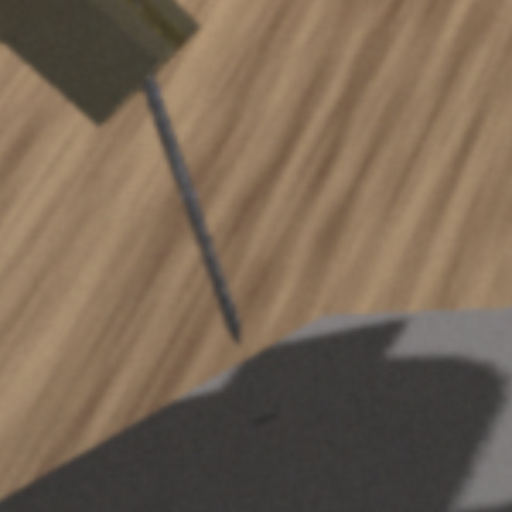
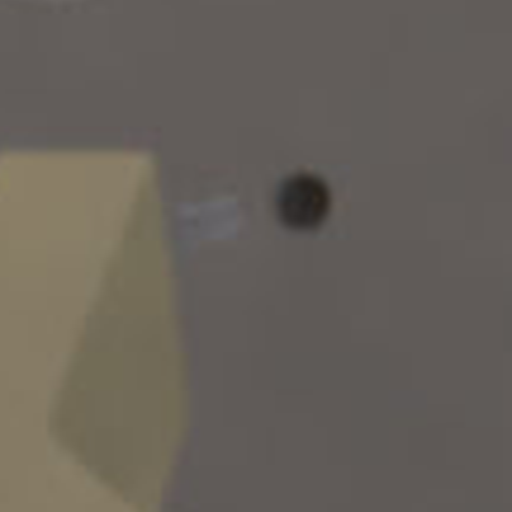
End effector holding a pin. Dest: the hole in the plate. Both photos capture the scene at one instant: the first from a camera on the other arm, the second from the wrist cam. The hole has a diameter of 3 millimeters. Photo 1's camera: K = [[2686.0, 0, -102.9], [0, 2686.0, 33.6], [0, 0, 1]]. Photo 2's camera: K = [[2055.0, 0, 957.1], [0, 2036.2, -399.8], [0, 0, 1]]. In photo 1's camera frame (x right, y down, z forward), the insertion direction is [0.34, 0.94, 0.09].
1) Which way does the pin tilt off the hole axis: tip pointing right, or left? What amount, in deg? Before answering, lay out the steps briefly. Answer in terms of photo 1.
Tip at (240, 346)
20 mm back along its center line: (181, 176)
If it were straight, that would be at (180, 176)
The difference has a component of 0.6 px right
At about 9.19 px/mm, that's 0.6 / 9.19 = 0.1 mm
Its tail end leans asin(0.1 / 20) = 0° that way
Answer: 0°
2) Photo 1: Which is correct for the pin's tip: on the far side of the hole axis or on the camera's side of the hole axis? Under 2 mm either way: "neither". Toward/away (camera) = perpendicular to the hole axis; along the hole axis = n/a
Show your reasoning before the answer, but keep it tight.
Photo 1: tip at (240, 346), hole at (261, 419)
Photo 2: tip at (247, 210), hole at (301, 203)
Let g be the gap along the axis, d the offset away from photo 1's camera, and s the offset to the right in photo 1
s ≈ 0.5 mm
In photo 1 it looks 8.2 mm out along the axis: 0.96 g + 0.27 d = 8.2
In photo 2 it looks 2.5 mm out along the axis: 0.31 g + 0.95 d + 0.04 s = 2.5
Solving: g = 8.6 mm, d = -0.2 mm
Answer: neither
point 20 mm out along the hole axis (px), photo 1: (202, 250)
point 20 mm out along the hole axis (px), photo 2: (156, 250)
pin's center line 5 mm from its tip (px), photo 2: (210, 221)
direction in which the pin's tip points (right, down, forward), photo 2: [0.00, 0.19, 0.98]
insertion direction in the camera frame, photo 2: [0.00, 0.19, 0.98]
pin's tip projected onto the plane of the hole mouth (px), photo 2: (302, 193)
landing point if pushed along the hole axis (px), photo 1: (265, 418)
